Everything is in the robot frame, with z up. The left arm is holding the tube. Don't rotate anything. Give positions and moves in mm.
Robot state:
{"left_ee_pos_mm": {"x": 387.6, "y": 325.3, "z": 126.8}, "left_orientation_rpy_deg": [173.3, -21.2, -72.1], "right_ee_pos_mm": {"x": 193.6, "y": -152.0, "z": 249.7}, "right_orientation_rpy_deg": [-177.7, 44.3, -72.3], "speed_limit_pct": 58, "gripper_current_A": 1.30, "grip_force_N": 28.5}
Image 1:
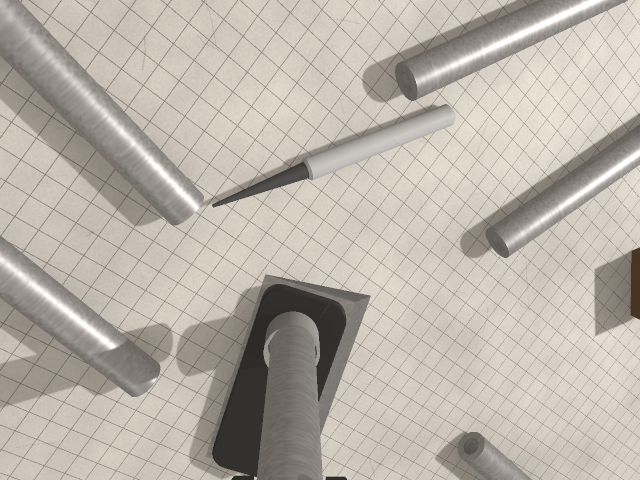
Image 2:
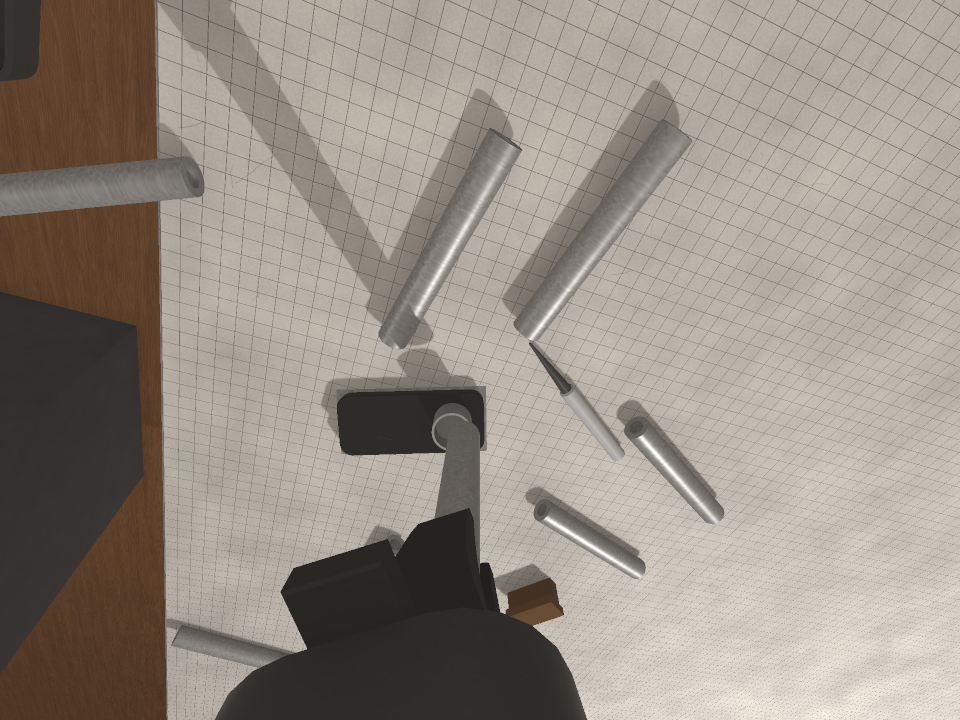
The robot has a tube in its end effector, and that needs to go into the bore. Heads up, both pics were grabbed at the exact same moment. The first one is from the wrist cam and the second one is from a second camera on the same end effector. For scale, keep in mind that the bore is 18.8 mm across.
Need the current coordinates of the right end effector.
{"x": 193.6, "y": -152.0, "z": 249.7}
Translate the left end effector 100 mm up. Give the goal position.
{"x": 387.6, "y": 325.3, "z": 226.8}
